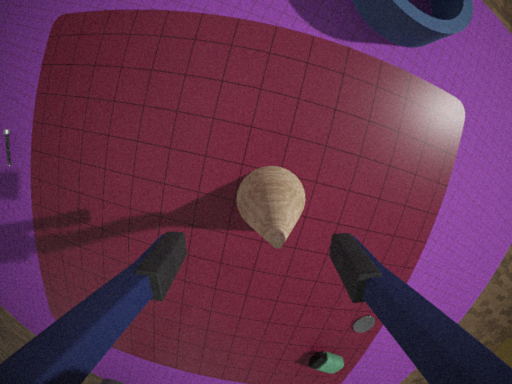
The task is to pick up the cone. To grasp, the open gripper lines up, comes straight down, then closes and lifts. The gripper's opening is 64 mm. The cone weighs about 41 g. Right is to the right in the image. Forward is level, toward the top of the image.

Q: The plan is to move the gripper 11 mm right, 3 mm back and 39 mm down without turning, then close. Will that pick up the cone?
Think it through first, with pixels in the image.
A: Open fingertips: (223, 220) and (331, 220)
Their height above the table: 57 mm
Way in: clear.
The fingers overlap it by 21 mm from their tips.
Width at the pads: 18 mm
Once gripped, the pads press on it about 20° from head-on.
Weight: about 41 g
Center of mass: (272, 208), 4 mm horizontally from the middle of where it's gripped
The pads can hold that.
Answer: Yes.

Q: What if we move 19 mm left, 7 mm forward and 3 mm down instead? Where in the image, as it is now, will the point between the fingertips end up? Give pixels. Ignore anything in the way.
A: (216, 227)

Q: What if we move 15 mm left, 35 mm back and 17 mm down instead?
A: (231, 287)

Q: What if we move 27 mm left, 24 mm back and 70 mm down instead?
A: (221, 232)

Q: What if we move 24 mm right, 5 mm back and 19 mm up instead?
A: (320, 279)
